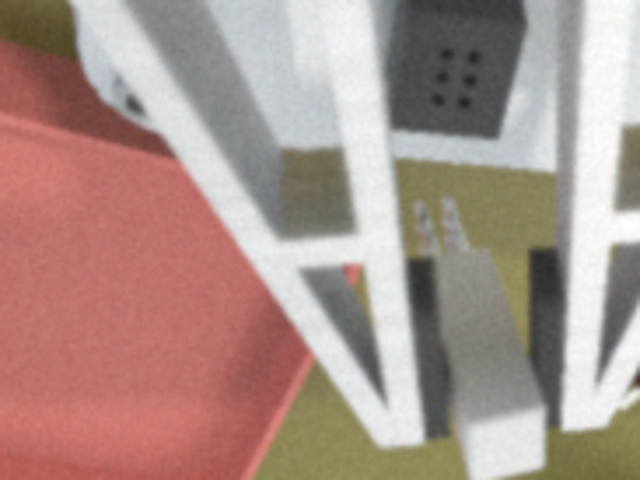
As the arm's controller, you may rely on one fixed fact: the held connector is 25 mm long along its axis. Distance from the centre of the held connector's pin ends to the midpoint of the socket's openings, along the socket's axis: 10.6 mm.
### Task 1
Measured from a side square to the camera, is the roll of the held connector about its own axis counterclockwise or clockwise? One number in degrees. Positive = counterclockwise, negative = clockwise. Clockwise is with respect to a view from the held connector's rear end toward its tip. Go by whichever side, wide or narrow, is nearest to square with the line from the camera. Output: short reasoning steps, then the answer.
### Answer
Across its tip, its midline runs from (416, 226) to (451, 219)
Square to the camera, that would run from (417, 228) to (451, 217)
So it's rolled about 9° clockwise
Answer: -9
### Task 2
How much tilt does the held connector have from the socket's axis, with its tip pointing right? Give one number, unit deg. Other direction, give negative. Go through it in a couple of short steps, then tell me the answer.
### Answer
Tip at (434, 223)
20 mm back along its center line: (490, 394)
If it were straight, that would be at (450, 396)
The difference has a component of 40.2 px right
At about 12.27 px/mm, that's 40.2 / 12.27 = 3.3 mm
Its rear end leans asin(3.3 / 20) = 9° that way, so its tip points left
Answer: -9
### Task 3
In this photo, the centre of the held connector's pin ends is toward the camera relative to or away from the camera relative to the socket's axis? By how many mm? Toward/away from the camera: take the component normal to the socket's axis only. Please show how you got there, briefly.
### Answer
Tip at (434, 223), socket at (456, 79)
Gap along the axis ≈ 10.6 mm
Pushed straight in, it lands at (427, 145)
Its miss has a component of 63.0 px away from the camera
Scale that way ≈ 8.47 px/mm
Offset = 63.0 / 8.47 = 7.4 mm
Answer: away, 7.4 mm
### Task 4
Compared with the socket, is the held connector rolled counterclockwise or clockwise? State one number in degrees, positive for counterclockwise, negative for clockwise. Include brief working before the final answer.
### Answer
Across its tip, its midline runs from (416, 226) to (451, 219)
Matched to the socket, that would run from (417, 223) to (451, 222)
So it's rolled about 12° counterclockwise
Answer: 12
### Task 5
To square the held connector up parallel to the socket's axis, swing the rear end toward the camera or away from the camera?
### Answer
toward
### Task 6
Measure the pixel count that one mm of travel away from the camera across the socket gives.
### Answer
8.9
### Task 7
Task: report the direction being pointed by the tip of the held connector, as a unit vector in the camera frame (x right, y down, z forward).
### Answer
[-0.28, -0.78, 0.55]
